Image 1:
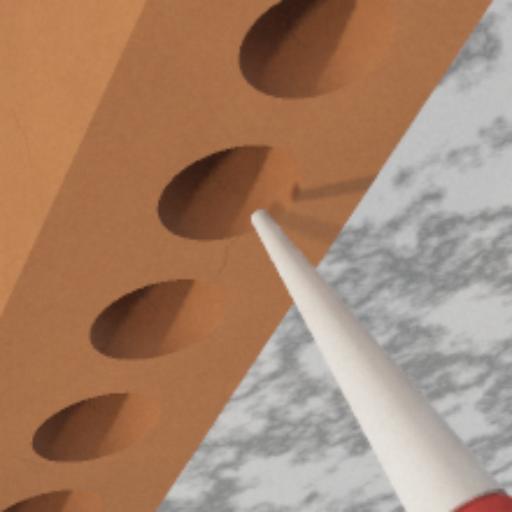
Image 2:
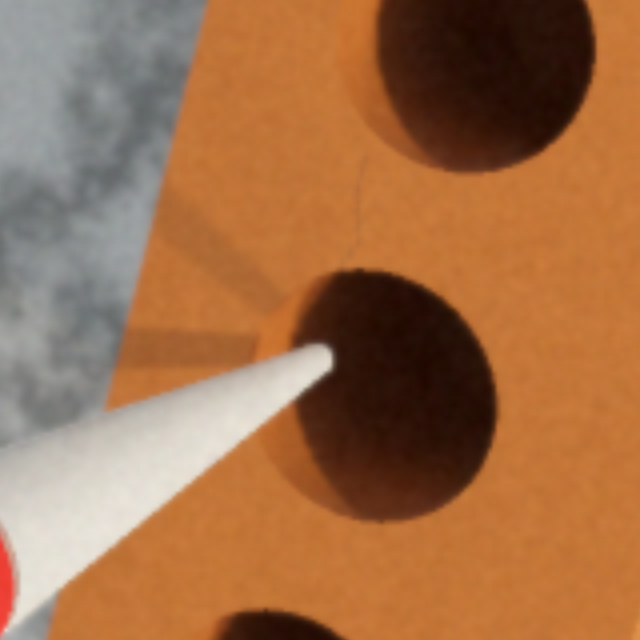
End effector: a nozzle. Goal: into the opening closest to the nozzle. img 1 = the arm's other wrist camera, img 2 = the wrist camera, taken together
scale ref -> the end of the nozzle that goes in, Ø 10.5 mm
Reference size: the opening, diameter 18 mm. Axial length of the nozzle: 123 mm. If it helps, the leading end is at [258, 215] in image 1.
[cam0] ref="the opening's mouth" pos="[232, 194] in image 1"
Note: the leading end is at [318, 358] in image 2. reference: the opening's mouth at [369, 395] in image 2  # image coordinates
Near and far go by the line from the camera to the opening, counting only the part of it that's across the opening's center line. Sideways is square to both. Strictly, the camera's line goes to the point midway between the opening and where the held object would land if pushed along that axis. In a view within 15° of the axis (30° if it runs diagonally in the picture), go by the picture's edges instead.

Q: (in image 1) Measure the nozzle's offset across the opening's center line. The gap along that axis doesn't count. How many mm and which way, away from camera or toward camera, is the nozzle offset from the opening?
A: 3.6 mm away from the camera.
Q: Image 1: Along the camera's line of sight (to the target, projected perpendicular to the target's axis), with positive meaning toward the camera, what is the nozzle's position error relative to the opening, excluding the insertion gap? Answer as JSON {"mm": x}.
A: {"mm": -3.6}
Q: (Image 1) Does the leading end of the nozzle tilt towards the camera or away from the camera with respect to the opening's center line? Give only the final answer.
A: away
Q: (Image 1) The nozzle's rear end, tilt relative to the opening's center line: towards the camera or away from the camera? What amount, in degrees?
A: 3° towards
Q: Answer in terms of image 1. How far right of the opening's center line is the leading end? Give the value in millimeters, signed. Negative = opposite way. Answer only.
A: 2.0
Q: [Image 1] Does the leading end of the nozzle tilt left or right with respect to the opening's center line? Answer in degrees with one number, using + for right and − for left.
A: -10
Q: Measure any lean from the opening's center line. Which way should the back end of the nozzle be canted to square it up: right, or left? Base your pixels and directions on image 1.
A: It should be canted left.
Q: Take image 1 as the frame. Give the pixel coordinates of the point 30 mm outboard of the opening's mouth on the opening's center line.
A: [312, 402]
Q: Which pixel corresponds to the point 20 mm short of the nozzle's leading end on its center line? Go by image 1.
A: [338, 332]
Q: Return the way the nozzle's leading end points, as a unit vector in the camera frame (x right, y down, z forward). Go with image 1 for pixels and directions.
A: [-0.56, -0.70, 0.45]
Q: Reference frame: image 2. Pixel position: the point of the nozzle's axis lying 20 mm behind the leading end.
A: [181, 433]
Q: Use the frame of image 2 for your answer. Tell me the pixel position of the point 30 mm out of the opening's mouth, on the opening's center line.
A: [228, 476]
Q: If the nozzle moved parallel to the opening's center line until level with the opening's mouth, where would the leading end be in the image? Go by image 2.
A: [326, 354]
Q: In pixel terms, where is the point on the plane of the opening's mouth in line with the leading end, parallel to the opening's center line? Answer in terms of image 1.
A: [254, 204]
